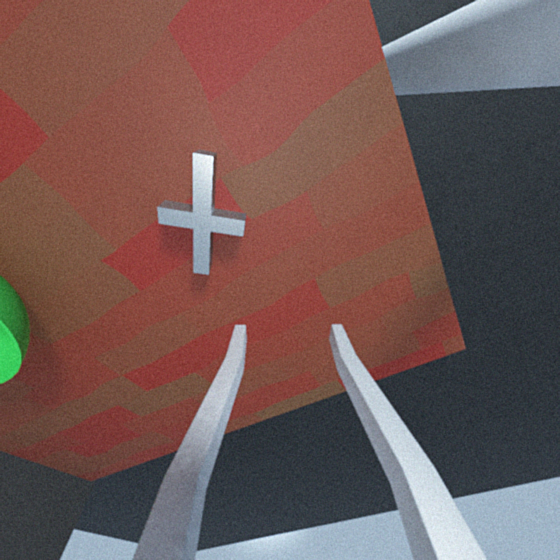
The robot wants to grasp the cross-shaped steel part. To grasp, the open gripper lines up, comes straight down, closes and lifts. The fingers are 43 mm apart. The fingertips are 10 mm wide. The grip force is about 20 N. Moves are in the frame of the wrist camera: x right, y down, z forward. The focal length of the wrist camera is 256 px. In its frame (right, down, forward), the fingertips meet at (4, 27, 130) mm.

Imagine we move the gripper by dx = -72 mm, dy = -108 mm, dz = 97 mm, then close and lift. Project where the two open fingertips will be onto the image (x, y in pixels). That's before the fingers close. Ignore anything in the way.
(179, 187) and (228, 188)

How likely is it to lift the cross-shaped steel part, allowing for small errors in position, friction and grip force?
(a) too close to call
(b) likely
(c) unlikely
b

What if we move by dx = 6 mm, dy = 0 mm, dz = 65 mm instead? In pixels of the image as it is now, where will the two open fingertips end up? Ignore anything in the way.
(264, 314) and (321, 314)

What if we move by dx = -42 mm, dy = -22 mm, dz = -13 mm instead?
(151, 289) and (245, 288)

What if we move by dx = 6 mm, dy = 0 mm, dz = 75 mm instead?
(266, 313) and (319, 312)

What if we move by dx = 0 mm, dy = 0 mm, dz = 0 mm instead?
(245, 332) and (329, 331)
